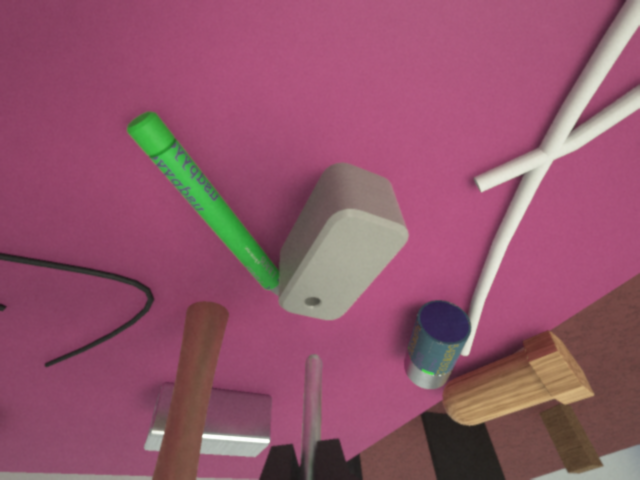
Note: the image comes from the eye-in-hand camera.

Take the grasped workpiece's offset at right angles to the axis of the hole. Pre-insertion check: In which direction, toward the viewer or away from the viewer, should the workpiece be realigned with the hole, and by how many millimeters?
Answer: Away from the viewer, 2 mm
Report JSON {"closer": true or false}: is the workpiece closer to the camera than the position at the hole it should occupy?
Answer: {"closer": true}
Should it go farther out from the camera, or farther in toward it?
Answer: Farther out from the camera, 2 mm.
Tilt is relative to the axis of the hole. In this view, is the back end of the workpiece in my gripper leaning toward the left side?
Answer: Yes
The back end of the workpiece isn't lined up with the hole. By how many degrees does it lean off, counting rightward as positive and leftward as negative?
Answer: -5°
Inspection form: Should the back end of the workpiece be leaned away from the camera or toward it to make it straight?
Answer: The back end should be leaned 5° toward the camera.
